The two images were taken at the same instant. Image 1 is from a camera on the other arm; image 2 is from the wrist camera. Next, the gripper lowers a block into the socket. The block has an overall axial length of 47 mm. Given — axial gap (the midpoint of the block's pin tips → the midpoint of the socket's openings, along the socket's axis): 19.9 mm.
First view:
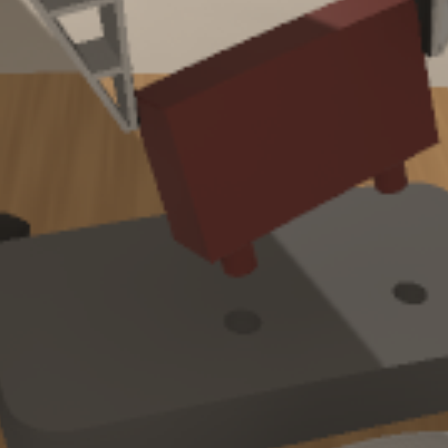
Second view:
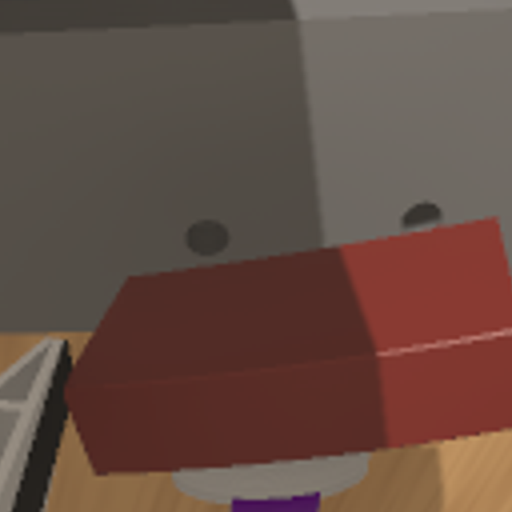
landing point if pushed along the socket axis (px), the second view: (304, 205)
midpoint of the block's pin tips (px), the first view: (319, 226)
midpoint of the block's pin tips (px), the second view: (321, 266)
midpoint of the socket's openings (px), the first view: (329, 306)
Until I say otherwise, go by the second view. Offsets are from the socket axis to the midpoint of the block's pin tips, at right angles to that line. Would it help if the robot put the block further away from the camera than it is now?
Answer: Yes
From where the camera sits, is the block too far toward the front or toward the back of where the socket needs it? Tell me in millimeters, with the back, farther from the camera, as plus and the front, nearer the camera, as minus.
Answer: -6.8 mm
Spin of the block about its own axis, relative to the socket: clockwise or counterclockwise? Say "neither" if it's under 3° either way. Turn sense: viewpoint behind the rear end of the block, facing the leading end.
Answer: counterclockwise
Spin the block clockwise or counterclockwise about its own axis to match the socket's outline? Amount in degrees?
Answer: 13° clockwise
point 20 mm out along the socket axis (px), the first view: (340, 240)
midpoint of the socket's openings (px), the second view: (316, 230)
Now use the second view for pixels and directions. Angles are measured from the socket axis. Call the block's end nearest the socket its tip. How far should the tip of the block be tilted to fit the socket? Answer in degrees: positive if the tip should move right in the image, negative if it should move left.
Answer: -12°
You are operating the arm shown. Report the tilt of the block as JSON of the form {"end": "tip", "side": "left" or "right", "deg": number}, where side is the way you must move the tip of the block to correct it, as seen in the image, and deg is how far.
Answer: {"end": "tip", "side": "left", "deg": 12}
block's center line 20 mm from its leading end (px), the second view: (311, 320)
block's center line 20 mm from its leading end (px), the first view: (301, 150)
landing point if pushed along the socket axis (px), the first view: (309, 292)
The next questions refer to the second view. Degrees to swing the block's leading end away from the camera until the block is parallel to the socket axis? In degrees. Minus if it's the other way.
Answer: -15
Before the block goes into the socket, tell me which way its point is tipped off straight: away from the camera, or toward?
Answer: Away
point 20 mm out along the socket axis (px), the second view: (334, 291)
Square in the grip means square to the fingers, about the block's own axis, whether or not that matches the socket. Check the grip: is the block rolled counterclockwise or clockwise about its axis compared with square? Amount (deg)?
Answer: 14° counterclockwise
